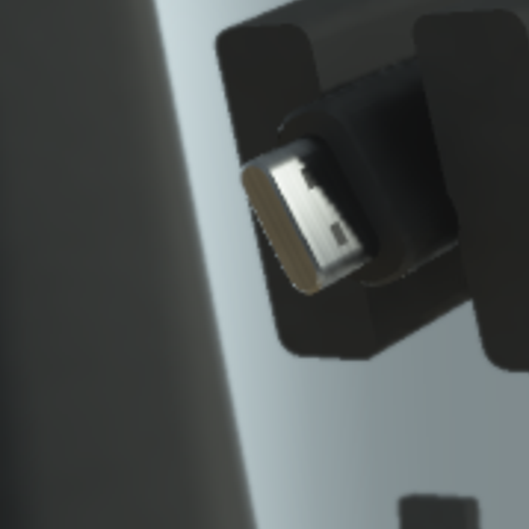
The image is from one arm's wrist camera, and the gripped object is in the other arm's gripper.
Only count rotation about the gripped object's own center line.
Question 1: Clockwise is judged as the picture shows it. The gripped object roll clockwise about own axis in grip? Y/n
no
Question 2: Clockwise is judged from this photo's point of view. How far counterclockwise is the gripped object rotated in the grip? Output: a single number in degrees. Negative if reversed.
19
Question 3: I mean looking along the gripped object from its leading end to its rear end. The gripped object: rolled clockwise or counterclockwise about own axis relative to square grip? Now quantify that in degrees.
counterclockwise, 19°
